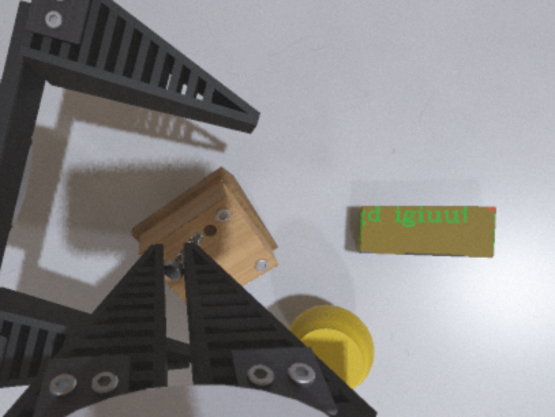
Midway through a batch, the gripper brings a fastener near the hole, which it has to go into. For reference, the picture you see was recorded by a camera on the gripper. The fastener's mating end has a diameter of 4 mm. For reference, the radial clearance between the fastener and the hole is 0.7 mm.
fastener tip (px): [198, 236]
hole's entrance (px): [210, 230]
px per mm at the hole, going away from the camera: 2.2
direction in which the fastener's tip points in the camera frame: [0.43, -0.57, 0.70]
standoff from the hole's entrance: 12.0 mm
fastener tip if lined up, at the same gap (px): [213, 246]
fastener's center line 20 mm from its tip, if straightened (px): [203, 266]
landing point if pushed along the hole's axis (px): [196, 221]
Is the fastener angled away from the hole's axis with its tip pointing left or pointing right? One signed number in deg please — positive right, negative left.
+29
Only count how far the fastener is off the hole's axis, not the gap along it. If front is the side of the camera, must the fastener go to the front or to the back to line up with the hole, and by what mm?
To the back, 5.5 mm.
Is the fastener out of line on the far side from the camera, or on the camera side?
On the camera side, 5.5 mm.
